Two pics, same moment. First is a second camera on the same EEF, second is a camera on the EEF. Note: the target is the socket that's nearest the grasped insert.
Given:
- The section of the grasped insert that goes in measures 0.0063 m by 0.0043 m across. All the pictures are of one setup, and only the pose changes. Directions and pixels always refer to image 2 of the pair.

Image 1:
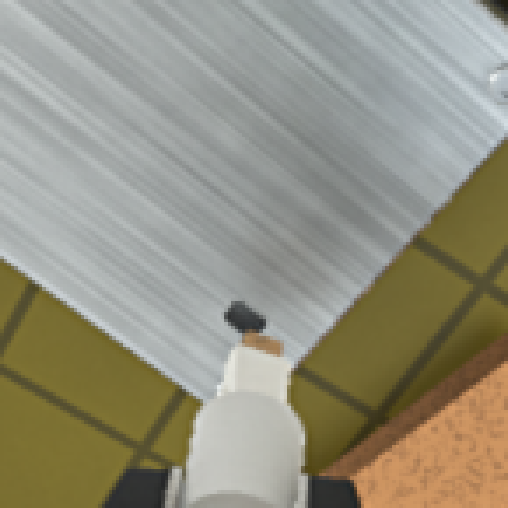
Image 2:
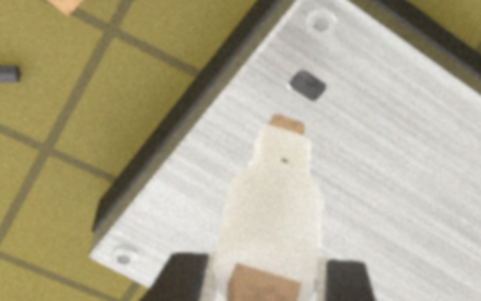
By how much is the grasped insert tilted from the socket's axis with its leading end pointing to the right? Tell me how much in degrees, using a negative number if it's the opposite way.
+4
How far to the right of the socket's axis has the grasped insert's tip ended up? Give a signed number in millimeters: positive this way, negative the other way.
-4.2
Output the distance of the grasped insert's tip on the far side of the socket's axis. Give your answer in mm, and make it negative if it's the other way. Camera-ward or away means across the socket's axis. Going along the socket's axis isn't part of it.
+1.5
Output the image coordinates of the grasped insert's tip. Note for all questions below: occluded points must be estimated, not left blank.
[285, 127]
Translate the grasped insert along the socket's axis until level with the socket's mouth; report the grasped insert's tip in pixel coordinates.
[285, 93]
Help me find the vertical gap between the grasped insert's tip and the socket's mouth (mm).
11.4 mm

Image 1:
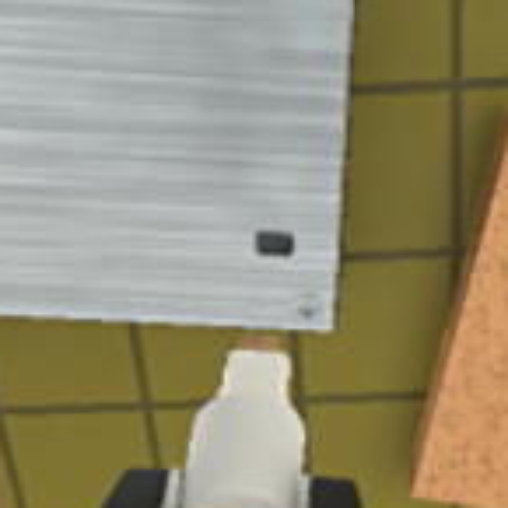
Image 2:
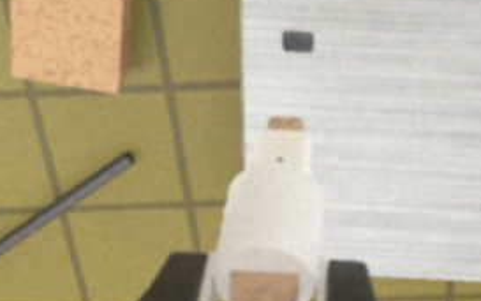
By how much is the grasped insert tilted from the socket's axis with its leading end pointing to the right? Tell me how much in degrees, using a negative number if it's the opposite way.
0
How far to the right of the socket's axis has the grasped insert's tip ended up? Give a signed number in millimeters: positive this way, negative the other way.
0.0
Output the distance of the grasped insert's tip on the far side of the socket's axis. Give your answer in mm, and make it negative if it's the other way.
0.0
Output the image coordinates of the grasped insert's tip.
[286, 127]
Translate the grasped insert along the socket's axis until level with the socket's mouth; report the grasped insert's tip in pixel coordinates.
[297, 42]
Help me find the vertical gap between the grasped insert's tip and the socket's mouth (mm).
35.4 mm

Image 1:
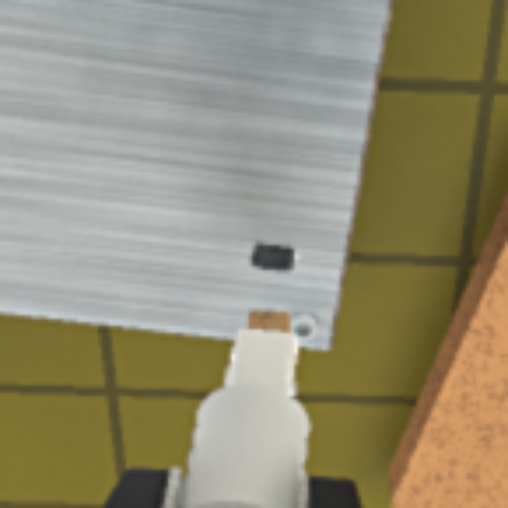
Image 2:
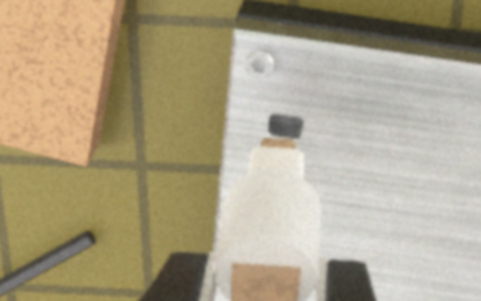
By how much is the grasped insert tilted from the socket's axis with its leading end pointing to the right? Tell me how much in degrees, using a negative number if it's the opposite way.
-3
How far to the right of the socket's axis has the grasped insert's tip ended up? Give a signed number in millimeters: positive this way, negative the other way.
-0.5
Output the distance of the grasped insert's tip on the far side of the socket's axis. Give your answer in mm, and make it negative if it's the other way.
-1.5
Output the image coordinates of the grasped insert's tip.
[278, 148]
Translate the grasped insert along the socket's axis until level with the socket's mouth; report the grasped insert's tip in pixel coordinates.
[284, 119]
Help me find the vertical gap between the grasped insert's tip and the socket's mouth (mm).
14.4 mm

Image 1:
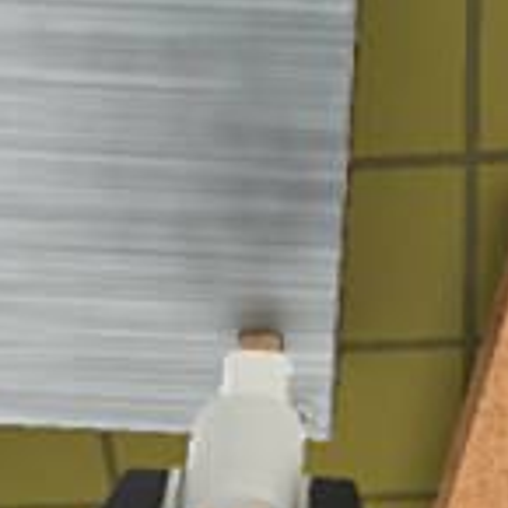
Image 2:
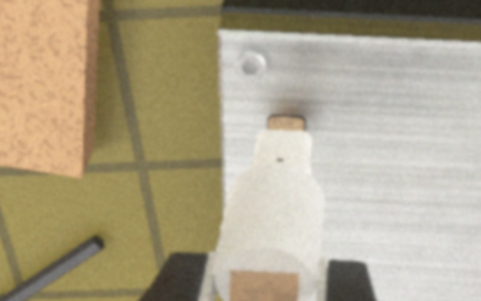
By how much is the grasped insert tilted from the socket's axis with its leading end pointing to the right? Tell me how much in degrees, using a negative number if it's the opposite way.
0
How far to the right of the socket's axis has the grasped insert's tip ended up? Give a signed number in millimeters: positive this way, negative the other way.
0.0
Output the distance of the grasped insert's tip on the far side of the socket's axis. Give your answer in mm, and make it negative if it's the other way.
0.0
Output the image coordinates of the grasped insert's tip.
[286, 127]
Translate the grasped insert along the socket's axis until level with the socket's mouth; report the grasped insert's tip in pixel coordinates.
[286, 127]
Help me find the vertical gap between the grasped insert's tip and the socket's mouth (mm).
0.2 mm

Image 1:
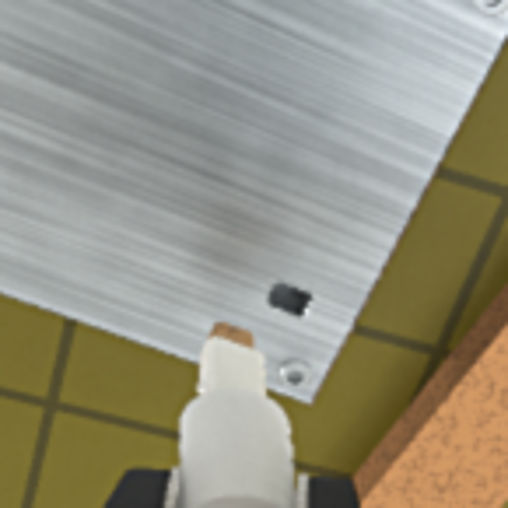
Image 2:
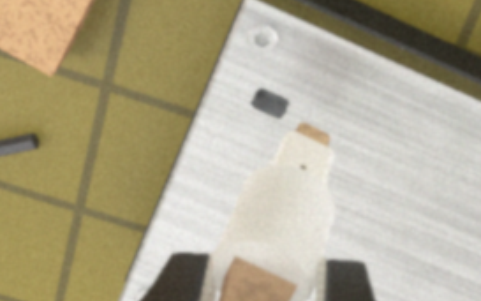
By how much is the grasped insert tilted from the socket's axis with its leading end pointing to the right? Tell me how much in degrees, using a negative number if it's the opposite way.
+4
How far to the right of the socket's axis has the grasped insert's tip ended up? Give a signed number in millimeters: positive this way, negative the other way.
+8.8
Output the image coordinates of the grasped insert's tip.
[311, 136]
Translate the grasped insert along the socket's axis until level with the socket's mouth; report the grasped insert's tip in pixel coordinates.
[317, 107]
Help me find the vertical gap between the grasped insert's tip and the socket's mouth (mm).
11.5 mm

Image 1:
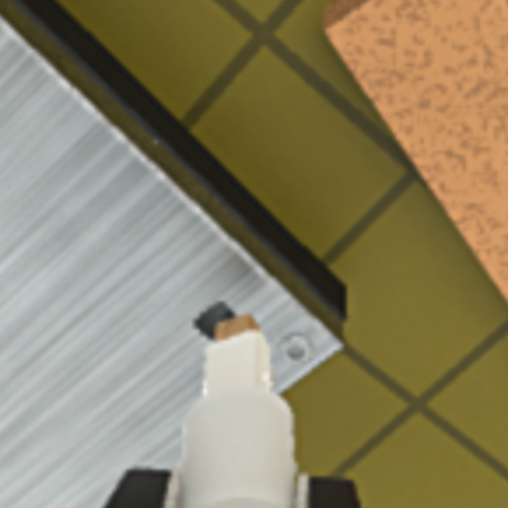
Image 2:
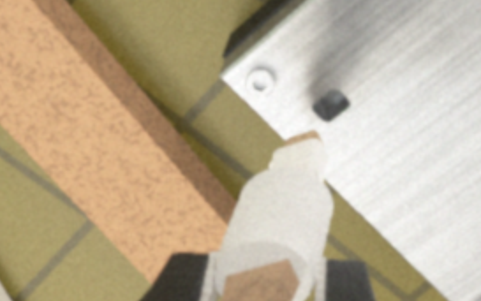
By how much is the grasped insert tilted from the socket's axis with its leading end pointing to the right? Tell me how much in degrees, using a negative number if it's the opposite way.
+3
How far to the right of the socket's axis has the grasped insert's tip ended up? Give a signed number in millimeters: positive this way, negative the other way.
-3.6
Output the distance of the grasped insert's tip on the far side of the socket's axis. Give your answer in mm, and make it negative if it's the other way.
+3.9
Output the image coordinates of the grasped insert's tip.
[305, 143]
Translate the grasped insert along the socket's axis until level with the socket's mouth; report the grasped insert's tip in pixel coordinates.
[308, 122]
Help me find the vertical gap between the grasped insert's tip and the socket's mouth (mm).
7.9 mm
